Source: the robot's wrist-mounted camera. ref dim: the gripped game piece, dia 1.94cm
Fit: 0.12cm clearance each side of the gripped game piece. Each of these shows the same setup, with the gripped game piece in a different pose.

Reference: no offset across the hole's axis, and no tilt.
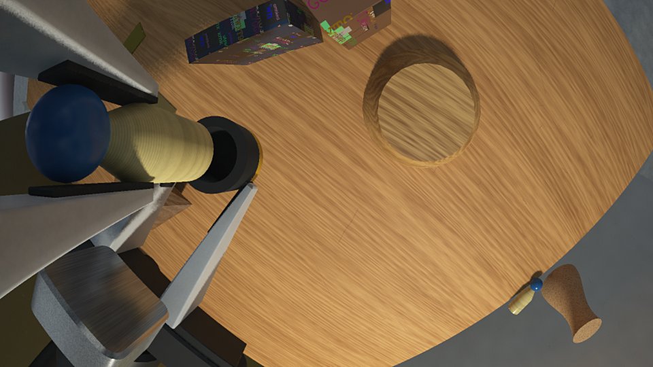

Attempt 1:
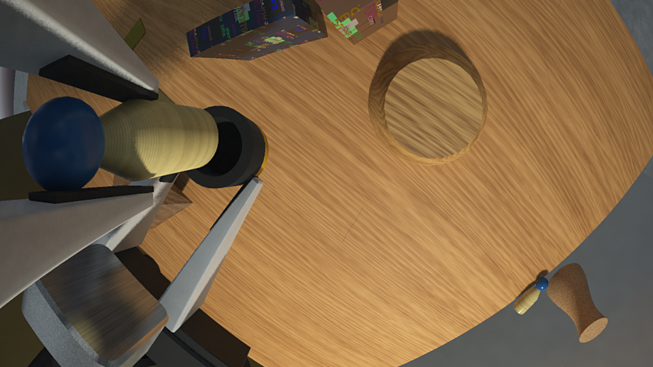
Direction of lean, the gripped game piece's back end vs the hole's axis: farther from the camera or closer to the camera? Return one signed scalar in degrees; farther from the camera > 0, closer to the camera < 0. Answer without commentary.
+3
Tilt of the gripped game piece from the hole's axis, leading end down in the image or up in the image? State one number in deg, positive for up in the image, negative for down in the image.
+8
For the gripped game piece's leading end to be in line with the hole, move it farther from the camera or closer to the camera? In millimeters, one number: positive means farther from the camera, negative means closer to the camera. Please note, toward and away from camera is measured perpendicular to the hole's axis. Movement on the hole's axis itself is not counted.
-2.2
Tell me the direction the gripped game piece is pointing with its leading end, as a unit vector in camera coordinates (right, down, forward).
[0.10, -0.16, 0.98]

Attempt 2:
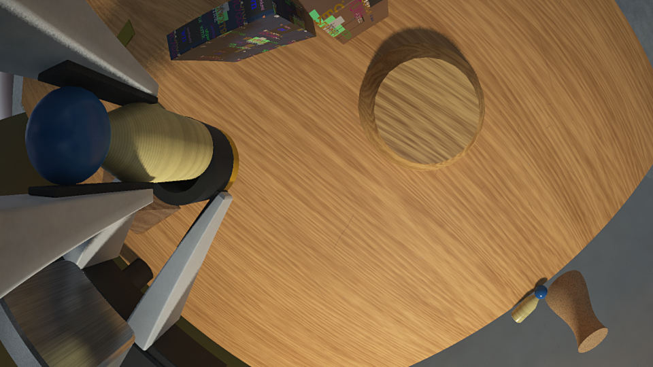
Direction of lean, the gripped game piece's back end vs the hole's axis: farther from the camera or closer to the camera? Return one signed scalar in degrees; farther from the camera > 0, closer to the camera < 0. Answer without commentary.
-1
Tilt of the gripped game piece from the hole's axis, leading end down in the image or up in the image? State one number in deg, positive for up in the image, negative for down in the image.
+1
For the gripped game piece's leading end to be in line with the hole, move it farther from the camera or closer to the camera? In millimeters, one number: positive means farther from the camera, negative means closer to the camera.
+5.1
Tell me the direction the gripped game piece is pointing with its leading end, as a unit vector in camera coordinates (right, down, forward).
[0.01, -0.06, 1.00]

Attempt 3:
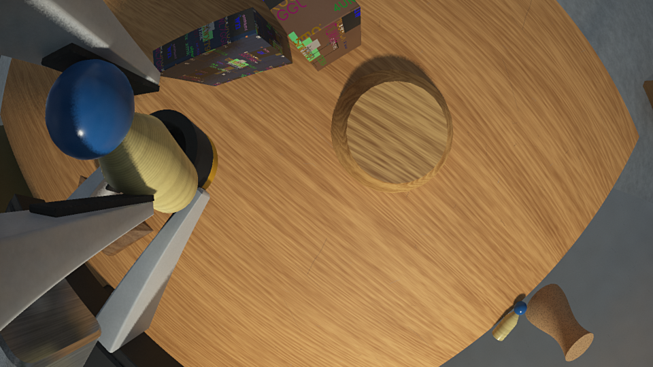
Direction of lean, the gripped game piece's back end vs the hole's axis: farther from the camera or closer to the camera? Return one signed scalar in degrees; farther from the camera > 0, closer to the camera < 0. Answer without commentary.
-3
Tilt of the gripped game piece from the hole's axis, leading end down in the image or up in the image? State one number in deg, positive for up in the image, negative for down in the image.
-11
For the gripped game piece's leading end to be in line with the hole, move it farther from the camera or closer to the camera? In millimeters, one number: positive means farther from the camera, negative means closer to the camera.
+10.1
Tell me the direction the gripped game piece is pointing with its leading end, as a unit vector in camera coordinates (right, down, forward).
[-0.20, 0.27, 0.94]

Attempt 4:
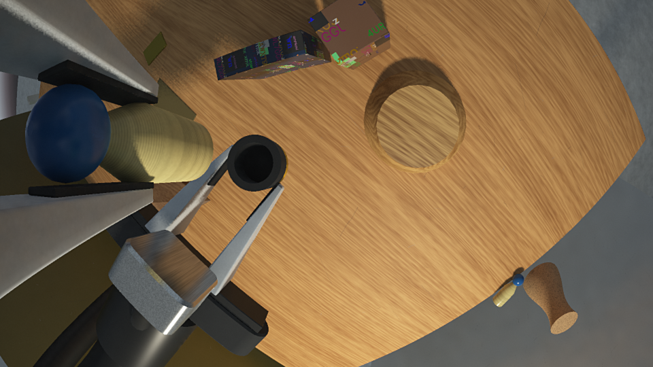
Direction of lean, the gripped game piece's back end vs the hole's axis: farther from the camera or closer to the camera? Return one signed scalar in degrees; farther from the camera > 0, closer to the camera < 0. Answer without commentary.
0
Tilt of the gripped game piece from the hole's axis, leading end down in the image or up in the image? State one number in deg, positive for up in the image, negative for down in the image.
0
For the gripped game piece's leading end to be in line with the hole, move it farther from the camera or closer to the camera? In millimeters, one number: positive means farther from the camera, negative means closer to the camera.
-5.3
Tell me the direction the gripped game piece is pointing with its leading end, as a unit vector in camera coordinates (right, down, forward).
[0.01, -0.04, 1.00]

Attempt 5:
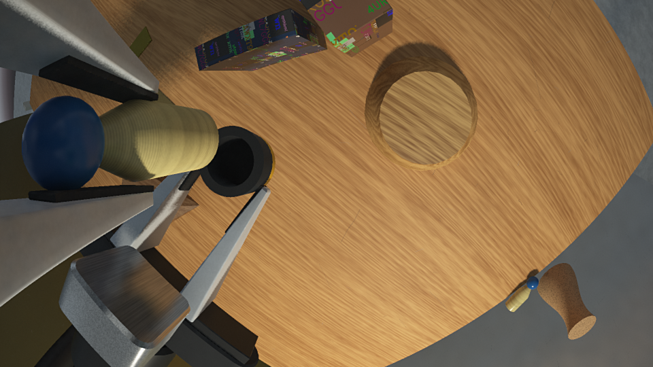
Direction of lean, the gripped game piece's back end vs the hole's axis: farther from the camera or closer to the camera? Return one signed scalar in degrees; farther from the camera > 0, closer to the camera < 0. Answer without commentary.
+4
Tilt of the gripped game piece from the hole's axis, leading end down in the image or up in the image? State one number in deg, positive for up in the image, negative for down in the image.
+7
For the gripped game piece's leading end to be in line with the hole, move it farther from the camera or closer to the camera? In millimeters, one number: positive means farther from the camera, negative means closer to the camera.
-2.2
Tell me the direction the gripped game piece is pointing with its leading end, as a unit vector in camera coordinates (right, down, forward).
[0.10, -0.15, 0.98]

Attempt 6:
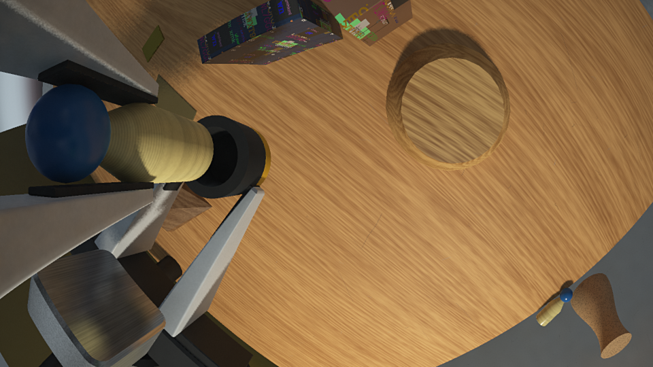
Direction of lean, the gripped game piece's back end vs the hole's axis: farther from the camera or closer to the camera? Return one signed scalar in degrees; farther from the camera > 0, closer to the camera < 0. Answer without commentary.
-6
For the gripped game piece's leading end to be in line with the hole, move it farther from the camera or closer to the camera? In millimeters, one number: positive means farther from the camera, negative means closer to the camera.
-1.9
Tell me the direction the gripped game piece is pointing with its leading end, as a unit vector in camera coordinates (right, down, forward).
[0.01, -0.04, 1.00]

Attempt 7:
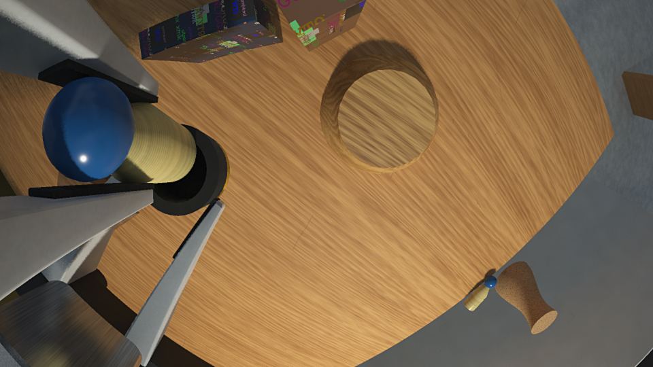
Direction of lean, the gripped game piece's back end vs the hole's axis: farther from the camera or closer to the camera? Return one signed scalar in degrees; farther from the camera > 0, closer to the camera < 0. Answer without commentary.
-3
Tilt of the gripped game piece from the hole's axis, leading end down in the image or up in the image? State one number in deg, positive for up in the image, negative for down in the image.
-1
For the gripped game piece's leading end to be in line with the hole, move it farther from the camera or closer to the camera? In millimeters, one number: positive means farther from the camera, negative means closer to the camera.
-3.0
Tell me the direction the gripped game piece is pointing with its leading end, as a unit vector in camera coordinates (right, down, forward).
[-0.25, -0.03, 0.97]
